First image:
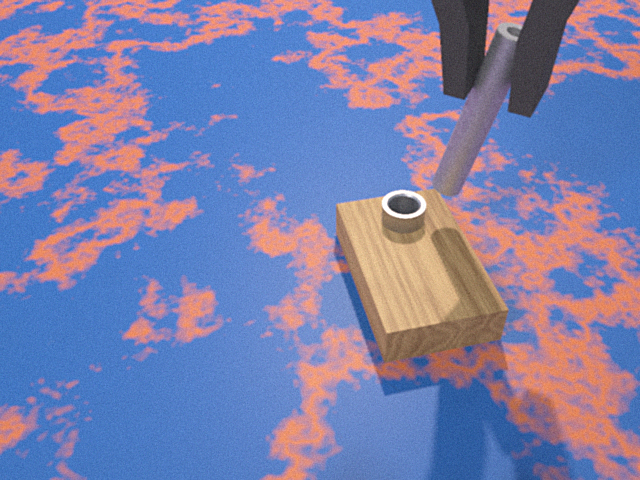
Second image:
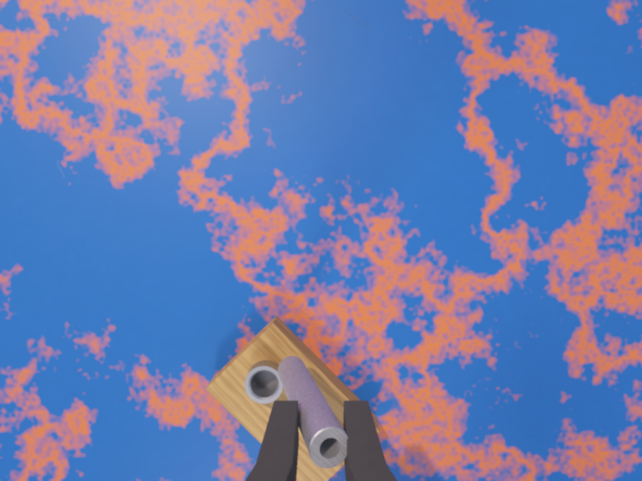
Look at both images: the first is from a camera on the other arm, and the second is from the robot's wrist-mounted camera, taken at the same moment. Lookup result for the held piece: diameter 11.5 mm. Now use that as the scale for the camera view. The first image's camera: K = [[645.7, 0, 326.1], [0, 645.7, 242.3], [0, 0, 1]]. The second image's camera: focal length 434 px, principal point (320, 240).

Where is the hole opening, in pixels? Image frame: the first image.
(404, 203)

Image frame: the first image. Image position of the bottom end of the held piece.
(446, 185)

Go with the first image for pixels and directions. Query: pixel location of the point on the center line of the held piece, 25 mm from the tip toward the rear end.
(469, 134)

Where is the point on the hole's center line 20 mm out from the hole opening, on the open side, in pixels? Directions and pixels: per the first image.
(407, 161)

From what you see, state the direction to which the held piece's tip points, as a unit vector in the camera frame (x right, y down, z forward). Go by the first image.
[-0.19, 0.65, 0.74]

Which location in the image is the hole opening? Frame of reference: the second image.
(263, 384)

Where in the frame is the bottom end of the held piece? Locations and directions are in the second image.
(291, 369)

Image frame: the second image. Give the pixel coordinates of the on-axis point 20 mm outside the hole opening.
(257, 404)

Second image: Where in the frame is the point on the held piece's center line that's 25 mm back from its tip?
(302, 392)

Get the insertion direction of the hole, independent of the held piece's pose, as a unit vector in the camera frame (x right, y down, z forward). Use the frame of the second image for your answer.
[0.00, -0.05, 1.00]

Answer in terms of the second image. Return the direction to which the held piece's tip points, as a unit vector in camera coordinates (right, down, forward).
[-0.23, -0.04, 0.97]

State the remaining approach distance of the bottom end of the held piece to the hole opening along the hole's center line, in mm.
7 mm

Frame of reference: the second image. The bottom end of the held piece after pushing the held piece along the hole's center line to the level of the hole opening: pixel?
(292, 363)

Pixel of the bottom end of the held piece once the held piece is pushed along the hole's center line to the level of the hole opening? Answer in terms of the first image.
(444, 200)

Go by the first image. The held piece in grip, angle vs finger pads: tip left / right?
left

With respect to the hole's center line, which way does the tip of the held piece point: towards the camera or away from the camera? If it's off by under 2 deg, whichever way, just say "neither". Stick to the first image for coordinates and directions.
away

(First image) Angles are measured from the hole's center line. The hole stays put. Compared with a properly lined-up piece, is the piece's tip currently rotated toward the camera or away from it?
The tip is rotated 4° away from the camera.

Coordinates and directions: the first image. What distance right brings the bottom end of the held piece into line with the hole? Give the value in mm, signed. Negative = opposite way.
-15

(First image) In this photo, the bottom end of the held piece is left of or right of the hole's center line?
right

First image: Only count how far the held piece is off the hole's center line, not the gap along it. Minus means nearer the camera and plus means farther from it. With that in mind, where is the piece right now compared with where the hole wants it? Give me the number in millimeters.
+4 mm

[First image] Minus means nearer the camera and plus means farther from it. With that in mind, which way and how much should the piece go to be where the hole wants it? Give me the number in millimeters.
-4 mm

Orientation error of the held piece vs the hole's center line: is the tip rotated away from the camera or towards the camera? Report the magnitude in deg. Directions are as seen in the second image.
4 deg away

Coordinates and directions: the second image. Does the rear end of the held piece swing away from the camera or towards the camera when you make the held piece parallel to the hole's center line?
away

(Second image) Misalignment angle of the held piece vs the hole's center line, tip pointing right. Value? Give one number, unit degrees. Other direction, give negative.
-12

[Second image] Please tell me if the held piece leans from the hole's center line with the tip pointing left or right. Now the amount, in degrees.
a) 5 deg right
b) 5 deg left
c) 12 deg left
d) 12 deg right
c
